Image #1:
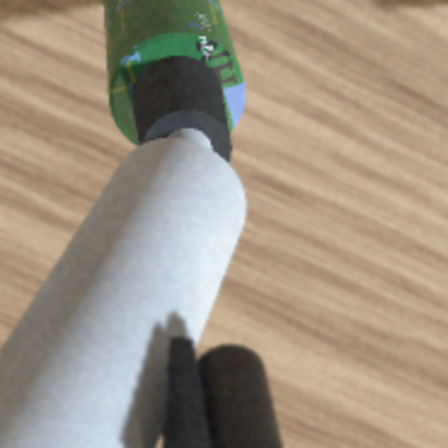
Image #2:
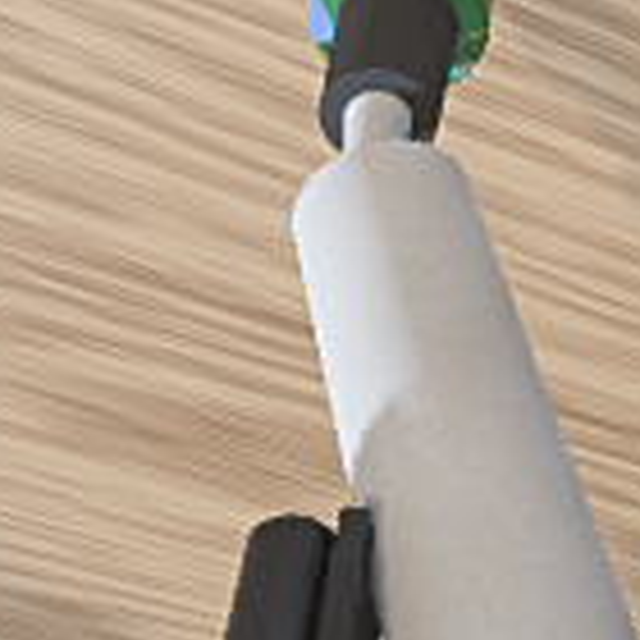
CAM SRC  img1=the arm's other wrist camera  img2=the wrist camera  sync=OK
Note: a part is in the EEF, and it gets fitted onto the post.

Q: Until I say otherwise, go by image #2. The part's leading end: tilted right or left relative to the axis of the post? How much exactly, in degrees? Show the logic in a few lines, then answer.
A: Leading end at [383, 210]
30 mm back along its center line: [462, 478]
If it were straight, that would be at [332, 487]
The difference has a component of 126.7 px right
At about 14.45 px/mm, that's 126.7 / 14.45 = 8.8 mm
Its back end leans asin(8.8 / 30) = 17° that way, so its leading end points left
Answer: Left, 17°
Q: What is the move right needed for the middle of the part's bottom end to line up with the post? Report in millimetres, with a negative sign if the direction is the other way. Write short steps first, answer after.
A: Leading end at [383, 210], post at [363, 191]
Gap along the axis ≈ 2.3 mm
Pushed straight on, it lands at [387, 193]
Its miss has a component of 23.4 px right
Scale that way ≈ 11.76 px/mm
Offset = 23.4 / 11.76 = 2.0 mm
Answer: -2.0
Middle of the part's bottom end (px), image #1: [178, 199]
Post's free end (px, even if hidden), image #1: [194, 192]
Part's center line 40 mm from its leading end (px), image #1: [71, 409]
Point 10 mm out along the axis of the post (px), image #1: [202, 237]
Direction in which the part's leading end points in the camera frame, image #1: [0.30, -0.33, 0.89]
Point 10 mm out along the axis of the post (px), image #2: [347, 268]
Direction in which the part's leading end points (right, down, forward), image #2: [-0.31, -0.57, 0.77]
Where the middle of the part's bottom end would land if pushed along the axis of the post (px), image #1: [176, 190]
